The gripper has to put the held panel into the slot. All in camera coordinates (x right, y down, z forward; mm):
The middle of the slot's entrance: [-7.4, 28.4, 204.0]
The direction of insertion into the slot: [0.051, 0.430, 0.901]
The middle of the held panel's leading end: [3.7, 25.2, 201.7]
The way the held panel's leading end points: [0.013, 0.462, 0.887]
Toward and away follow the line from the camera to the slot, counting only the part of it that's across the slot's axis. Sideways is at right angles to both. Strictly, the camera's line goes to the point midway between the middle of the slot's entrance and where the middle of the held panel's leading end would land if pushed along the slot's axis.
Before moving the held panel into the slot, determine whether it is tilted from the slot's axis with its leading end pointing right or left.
Left
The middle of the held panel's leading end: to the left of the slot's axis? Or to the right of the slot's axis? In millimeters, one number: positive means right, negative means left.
11
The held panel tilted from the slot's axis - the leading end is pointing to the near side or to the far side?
Near side
